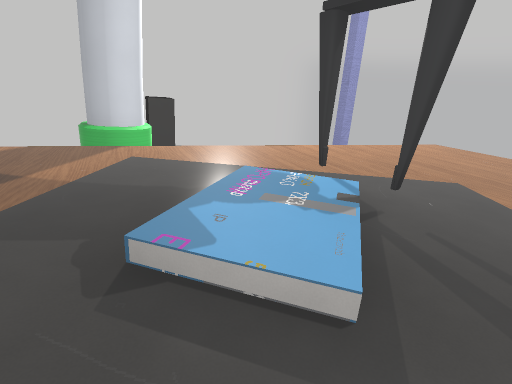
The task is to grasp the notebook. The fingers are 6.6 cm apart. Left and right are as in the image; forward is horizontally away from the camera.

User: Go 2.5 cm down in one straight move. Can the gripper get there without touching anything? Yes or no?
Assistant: No
